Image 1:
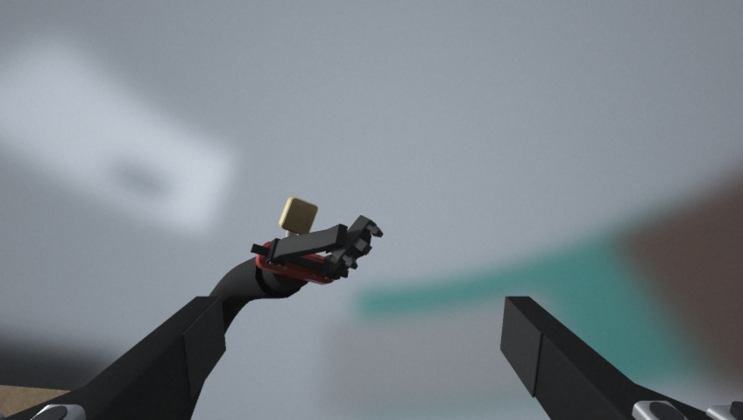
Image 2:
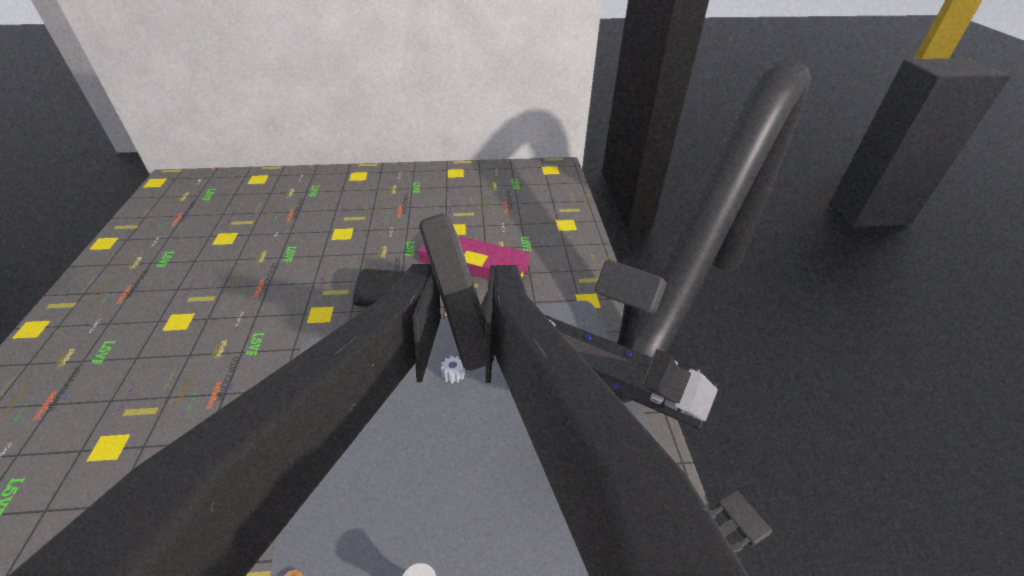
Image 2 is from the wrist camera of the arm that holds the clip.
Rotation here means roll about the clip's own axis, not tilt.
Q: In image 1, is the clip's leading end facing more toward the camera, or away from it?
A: toward

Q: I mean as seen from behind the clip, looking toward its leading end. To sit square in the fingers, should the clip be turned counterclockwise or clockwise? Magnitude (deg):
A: clockwise, 18.7 degrees

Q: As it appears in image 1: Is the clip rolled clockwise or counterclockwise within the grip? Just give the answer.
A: clockwise

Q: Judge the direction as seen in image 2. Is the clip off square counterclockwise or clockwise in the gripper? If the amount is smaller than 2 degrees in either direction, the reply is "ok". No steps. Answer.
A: counterclockwise

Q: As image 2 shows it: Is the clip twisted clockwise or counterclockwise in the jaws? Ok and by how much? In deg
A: counterclockwise, 18.7 degrees
